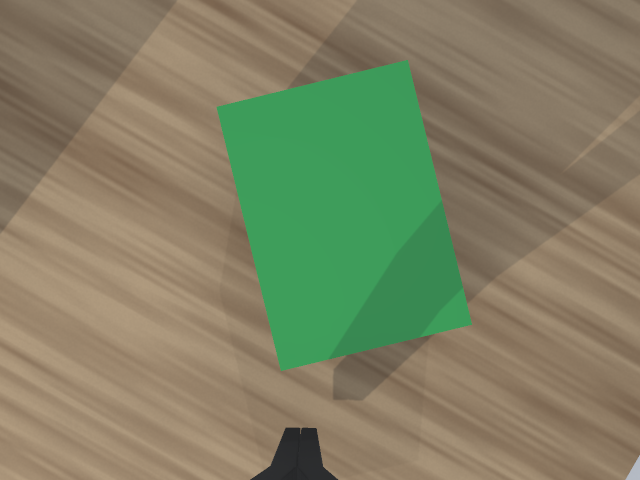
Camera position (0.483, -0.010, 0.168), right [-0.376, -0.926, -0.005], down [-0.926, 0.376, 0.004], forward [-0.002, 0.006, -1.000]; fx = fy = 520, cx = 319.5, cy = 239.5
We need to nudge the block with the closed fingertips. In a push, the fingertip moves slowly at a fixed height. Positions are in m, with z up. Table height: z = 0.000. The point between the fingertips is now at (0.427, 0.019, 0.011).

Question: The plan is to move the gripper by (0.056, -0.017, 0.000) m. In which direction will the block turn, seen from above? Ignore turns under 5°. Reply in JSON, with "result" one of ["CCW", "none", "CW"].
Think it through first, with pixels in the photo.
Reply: The push goes from (300, 443) to (283, 252).
In the photo, it goes mostly up.
The center of mass is at (340, 219).
The push's line passes left of the center of mass.
Pushing up, left of the center of mass, turns it clockwise.
Answer: {"result": "CW"}
